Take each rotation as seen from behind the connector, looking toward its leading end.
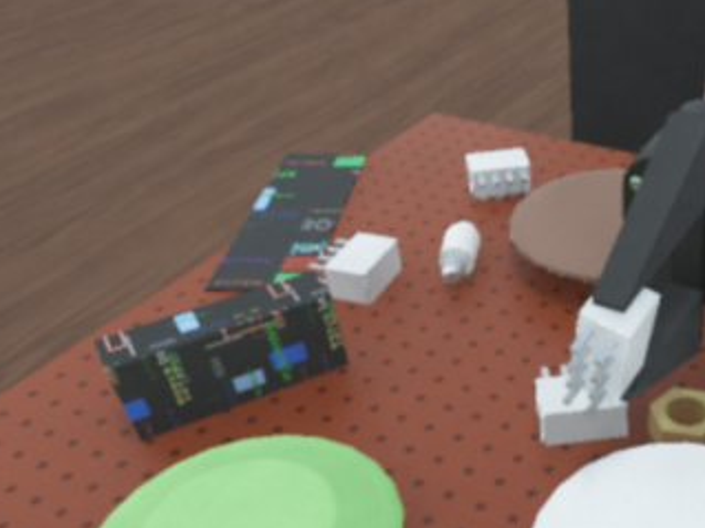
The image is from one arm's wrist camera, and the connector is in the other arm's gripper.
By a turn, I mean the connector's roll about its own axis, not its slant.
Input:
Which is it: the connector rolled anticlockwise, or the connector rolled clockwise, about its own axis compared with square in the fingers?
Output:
anticlockwise

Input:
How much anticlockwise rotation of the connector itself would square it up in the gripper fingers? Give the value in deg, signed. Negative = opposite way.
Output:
-12
